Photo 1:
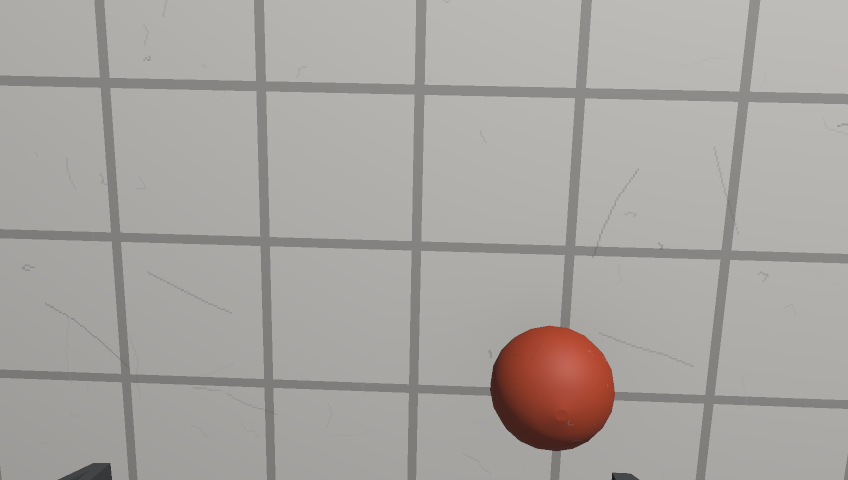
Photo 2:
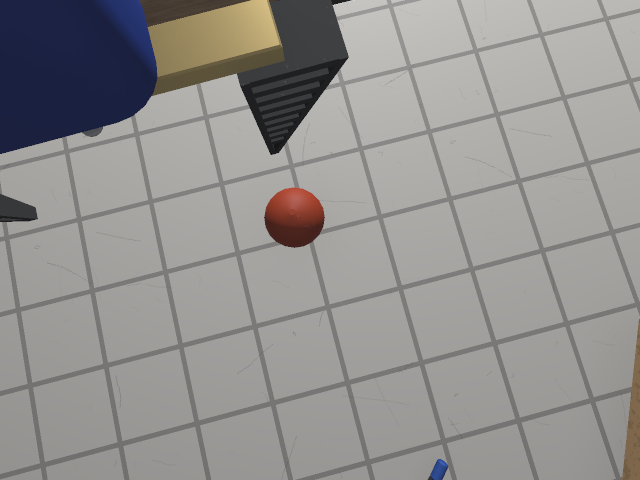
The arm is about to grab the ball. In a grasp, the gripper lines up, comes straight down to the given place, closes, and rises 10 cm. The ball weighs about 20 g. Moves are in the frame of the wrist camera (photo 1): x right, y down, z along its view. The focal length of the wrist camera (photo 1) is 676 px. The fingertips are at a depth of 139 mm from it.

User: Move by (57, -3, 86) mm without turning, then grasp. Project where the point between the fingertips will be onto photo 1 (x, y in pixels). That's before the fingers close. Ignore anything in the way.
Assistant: (555, 380)

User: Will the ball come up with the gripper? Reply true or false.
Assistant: true

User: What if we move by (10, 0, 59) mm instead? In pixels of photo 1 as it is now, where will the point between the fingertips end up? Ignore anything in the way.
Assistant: (413, 408)
